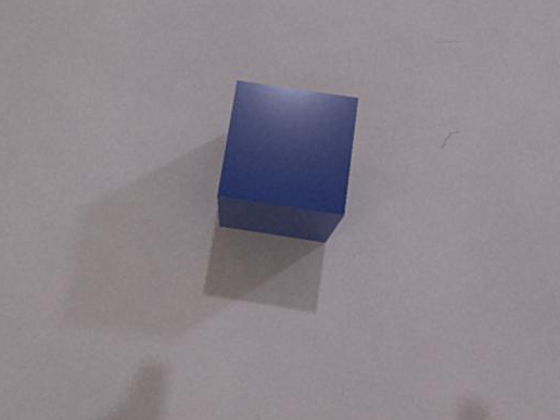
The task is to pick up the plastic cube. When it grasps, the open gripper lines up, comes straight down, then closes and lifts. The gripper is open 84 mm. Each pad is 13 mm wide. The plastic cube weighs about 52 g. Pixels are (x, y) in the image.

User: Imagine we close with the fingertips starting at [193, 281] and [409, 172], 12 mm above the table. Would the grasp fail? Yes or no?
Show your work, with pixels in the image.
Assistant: Way in: clear.
The fingers overlap it by 26 mm from their tips.
They meet a corner or a slope.
That's too steep for friction to hold.
Answer: Yes
